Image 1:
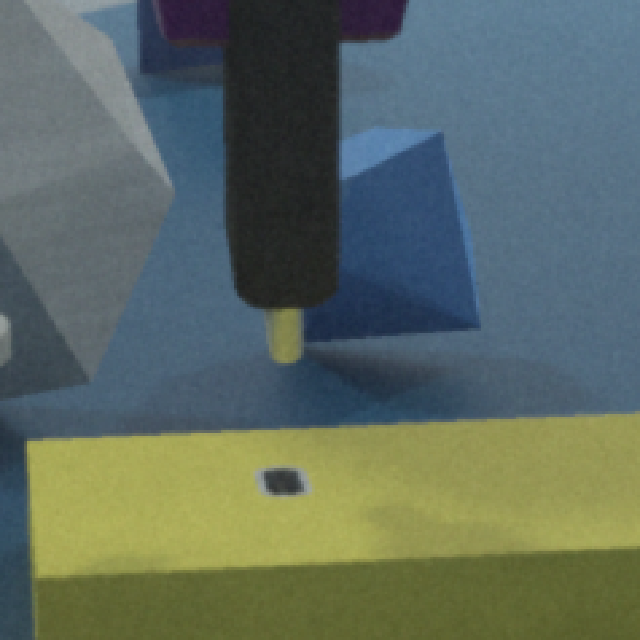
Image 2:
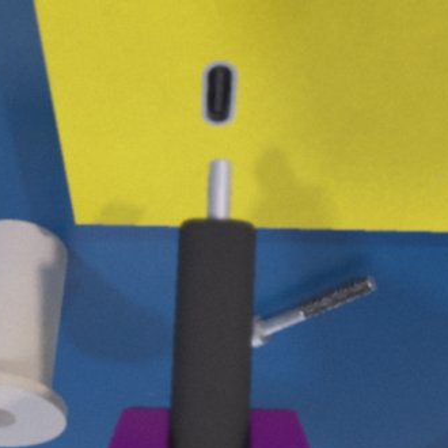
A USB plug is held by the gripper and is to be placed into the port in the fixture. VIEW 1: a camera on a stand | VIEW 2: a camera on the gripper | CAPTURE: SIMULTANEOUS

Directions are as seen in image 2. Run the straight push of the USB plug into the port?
No. Tilt the USB plug's tail end 2 degrees right and 25 degrees to the near side, pivoting on its leading end. Then push it straight in.
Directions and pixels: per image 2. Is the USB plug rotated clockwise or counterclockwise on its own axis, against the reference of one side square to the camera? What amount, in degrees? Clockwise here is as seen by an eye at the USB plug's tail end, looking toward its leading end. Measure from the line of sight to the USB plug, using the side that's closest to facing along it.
0 degrees
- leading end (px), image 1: [282, 333]
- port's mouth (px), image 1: [282, 482]
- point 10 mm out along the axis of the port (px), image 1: [281, 357]
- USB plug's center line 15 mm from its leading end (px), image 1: [281, 176]
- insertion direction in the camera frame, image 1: [0.00, 0.99, 0.12]
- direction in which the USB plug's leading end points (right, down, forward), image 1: [-0.05, 0.85, 0.52]
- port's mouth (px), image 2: [219, 94]
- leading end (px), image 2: [220, 170]
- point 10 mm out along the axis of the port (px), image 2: [219, 157]
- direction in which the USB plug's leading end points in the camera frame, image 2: [0.04, -0.99, 0.12]
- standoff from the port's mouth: 12 mm
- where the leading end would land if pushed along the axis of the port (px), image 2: [220, 94]
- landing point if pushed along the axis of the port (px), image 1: [284, 481]
